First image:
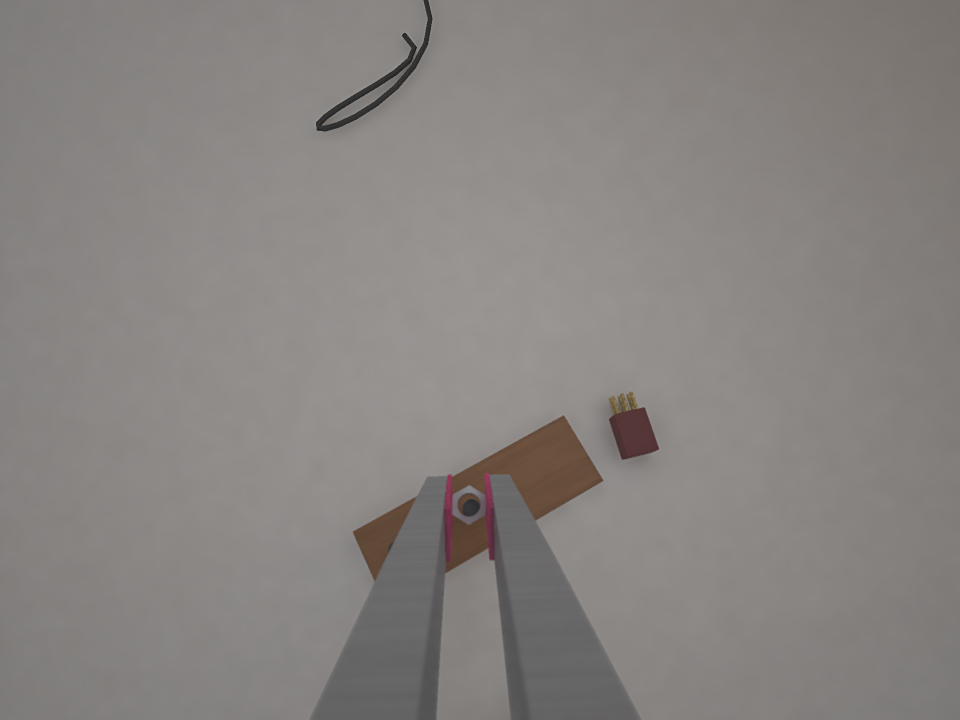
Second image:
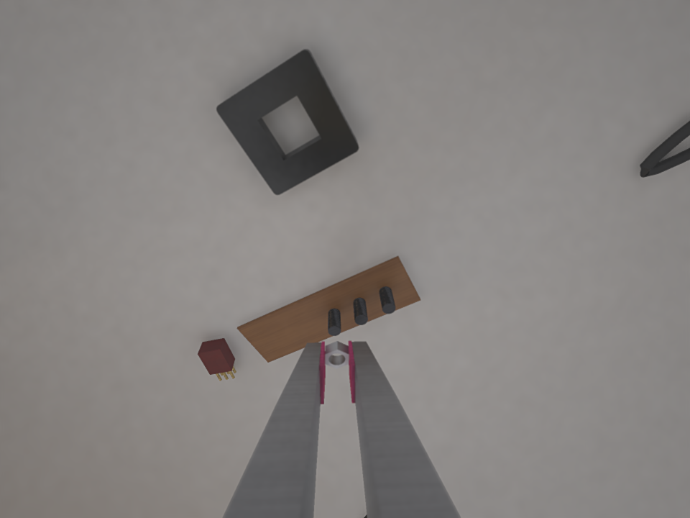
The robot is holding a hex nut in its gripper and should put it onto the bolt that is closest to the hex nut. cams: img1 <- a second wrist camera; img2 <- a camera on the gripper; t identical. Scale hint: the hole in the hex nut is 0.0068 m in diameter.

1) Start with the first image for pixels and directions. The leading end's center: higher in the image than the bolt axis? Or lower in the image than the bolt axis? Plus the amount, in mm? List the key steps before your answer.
Leading end at (468, 505), bolt at (471, 508)
Gap along the axis ≈ 10.8 mm
Pushed straight on, it lands at (468, 507)
Its miss has a component of 1.0 px toward the top of the picture
Scale that way ≈ 3.24 px/mm
Offset = 1.0 / 3.24 = 0.3 mm
Final answer: Higher, 0.3 mm

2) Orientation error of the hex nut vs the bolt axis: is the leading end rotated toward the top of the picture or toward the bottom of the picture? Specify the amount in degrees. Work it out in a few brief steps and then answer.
Leading end at (468, 505)
10 mm back along its center line: (468, 503)
If it were straight, that would be at (468, 503)
The difference has a component of 0.0 px toward the top of the picture
At about 3.67 px/mm, that's 0.0 / 3.67 = 0.0 mm
Its tail end leans asin(0.0 / 10) = 0° that way
Final answer: 0°
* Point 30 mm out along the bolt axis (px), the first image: (472, 503)
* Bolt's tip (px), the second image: (334, 331)
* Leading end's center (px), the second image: (336, 350)
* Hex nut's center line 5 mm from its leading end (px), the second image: (336, 359)
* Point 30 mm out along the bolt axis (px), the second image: (335, 387)
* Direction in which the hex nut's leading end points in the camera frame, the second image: [-0.03, -0.53, 0.85]
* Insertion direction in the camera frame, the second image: [-0.03, -0.53, 0.85]
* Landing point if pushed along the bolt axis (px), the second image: (336, 332)
